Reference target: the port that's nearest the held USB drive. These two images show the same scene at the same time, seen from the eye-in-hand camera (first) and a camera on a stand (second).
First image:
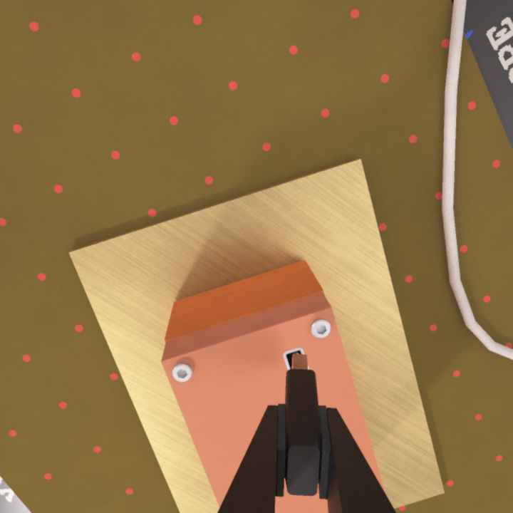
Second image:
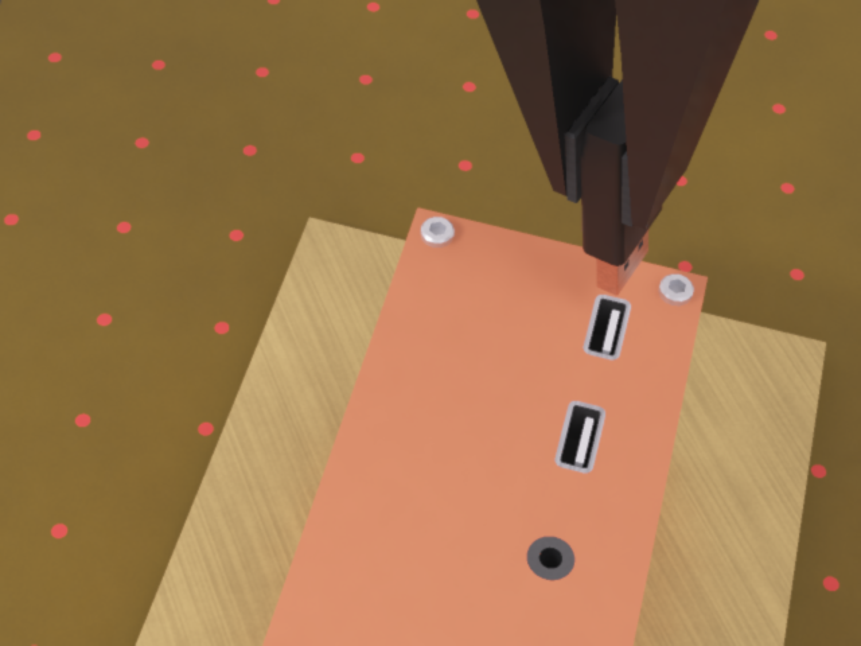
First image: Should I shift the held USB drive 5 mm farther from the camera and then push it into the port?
Not yet. Tilt the held USB drive's rear end 8° right and 2° closer to the camera, pivoting on its tip. Twist it 18° counterclockwise, as seen from its rear end. Then make that move, and push it straight in.
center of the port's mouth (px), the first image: x=298, y=368
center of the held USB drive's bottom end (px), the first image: x=298, y=370
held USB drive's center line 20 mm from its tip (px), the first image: x=300, y=410
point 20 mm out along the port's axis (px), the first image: x=307, y=399
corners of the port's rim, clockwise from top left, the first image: x=285, y=354, x=300, y=349, x=310, y=382, x=295, y=386
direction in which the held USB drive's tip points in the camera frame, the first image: [0.06, -0.33, 0.94]
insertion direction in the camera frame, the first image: [-0.07, -0.25, 0.97]
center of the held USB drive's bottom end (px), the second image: x=622, y=269
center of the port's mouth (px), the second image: x=607, y=326
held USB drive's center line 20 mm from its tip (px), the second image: x=623, y=200
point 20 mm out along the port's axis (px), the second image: x=623, y=263
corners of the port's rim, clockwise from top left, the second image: x=600, y=297, x=626, y=304, x=614, y=356, x=587, y=350
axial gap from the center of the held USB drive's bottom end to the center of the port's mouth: 11 mm
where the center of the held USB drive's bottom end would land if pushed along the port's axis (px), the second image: x=613, y=304
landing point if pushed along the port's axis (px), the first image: x=293, y=354
